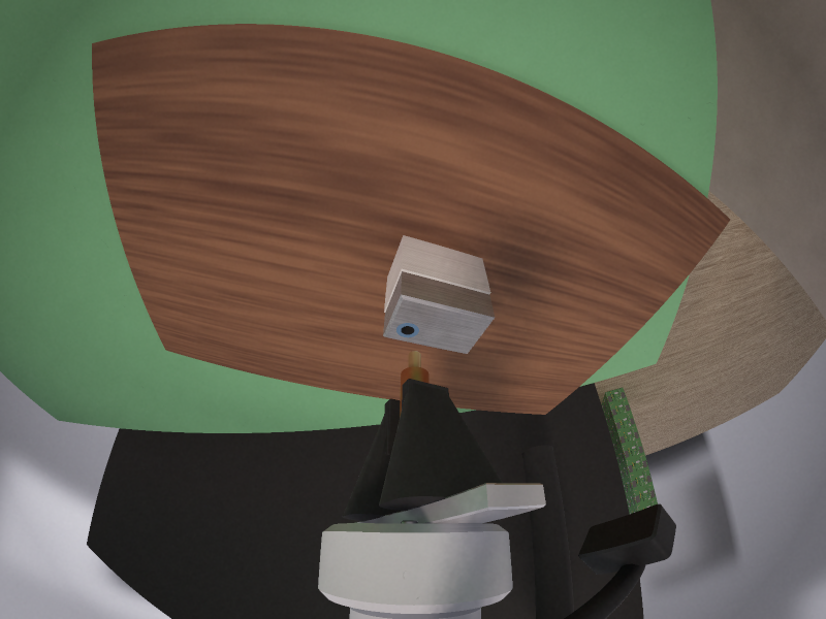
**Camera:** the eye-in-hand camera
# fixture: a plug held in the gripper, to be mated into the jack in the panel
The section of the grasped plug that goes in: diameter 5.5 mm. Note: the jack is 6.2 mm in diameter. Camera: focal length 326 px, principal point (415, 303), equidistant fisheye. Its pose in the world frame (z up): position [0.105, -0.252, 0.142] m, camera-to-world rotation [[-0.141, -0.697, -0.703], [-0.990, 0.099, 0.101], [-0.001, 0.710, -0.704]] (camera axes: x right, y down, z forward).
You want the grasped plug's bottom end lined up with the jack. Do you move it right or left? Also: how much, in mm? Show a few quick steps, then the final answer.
Tip at (414, 353), jack at (407, 330)
Gap along the axis ≈ 11.7 mm
Pushed straight in, it lands at (414, 332)
Its miss has a component of 7.3 px right
Scale that way ≈ 2.18 px/mm
Offset = 7.3 / 2.18 = 3.3 mm
So: Left, 3.3 mm
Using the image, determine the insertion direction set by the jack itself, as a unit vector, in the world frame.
[0.00, 0.00, -1.00]
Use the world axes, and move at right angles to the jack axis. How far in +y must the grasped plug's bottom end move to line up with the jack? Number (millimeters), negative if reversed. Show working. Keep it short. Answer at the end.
Move right ≈ -3.3 mm, along [-0.16, -0.99, 0.00]
Move away from the camera ≈ -1.6 mm, along [-0.99, 0.16, 0.00]
y: -3.3 × -0.99 + -1.6 × 0.16 = 3.0 mm
So: +3.0
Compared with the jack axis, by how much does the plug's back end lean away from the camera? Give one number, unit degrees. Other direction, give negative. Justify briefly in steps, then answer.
Tip at (414, 353)
10 mm back along its center line: (414, 372)
If it were straight, that would be at (414, 372)
The difference has a component of 0.0 px toward the camera
At about 1.27 px/mm, that's 0.0 / 1.27 = 0.0 mm
Its back end leans asin(0.0 / 10) = 0° that way
So: 0
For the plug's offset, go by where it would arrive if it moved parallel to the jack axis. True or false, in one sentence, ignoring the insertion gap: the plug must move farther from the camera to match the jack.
False, it must not move farther from the camera.
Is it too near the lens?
No
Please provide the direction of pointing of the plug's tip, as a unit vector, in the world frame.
[0.00, 0.00, -1.00]
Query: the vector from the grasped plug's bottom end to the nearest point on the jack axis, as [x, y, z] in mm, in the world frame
[2.1, 3.0, 0.0]
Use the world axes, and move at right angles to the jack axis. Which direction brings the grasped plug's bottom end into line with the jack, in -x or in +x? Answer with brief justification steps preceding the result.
Move right ≈ -3.3 mm, along [-0.16, -0.99, 0.00]
Move away from the camera ≈ -1.6 mm, along [-0.99, 0.16, 0.00]
x: -3.3 × -0.16 + -1.6 × -0.99 = 2.1 mm
So: +x
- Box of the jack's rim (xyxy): [400, 326, 414, 334]
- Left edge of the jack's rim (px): (400, 330)
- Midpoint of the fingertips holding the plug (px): (415, 396)
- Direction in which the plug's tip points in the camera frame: [0.00, -0.71, 0.70]
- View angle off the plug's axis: 54 degrees
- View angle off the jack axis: 50 degrees
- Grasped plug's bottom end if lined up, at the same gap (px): (407, 351)
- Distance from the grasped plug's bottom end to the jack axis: 3.7 mm
